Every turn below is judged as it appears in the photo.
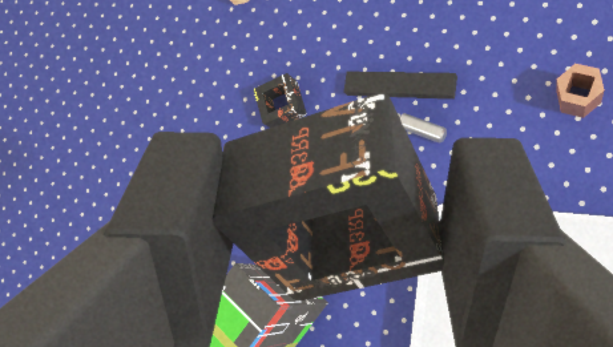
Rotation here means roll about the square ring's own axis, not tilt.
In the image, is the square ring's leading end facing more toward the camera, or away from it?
away
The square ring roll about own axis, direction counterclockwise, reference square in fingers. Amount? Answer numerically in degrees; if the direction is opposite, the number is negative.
24
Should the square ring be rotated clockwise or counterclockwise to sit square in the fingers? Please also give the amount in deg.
24° clockwise
